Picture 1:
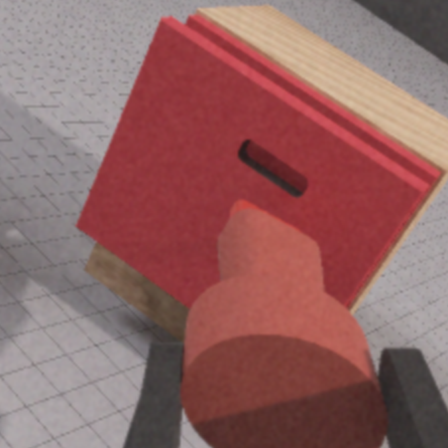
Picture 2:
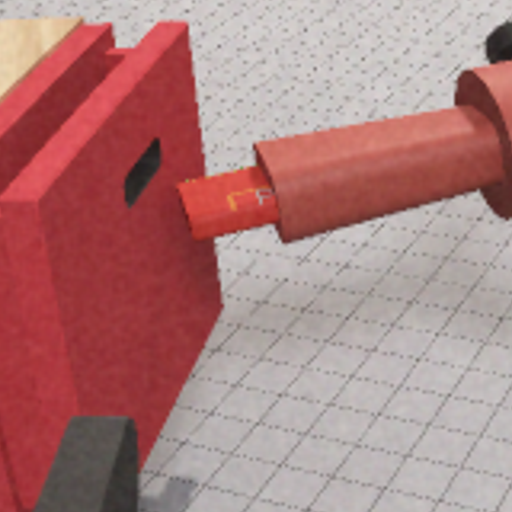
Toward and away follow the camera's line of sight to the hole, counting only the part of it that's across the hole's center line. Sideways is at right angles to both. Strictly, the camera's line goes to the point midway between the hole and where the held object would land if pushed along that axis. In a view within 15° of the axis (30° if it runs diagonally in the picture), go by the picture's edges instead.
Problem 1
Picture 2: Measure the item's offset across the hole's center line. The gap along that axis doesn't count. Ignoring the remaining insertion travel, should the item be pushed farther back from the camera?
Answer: No.
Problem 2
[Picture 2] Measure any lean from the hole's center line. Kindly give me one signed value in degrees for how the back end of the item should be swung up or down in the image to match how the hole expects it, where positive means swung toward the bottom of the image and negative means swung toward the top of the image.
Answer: +14°
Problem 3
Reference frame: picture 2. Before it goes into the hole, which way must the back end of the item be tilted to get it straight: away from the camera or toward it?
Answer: The back end must be tilted 21° toward the camera.
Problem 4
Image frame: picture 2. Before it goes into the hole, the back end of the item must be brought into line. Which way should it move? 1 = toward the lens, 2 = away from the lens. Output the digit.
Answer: 1
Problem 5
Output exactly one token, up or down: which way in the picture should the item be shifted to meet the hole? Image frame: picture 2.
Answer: up
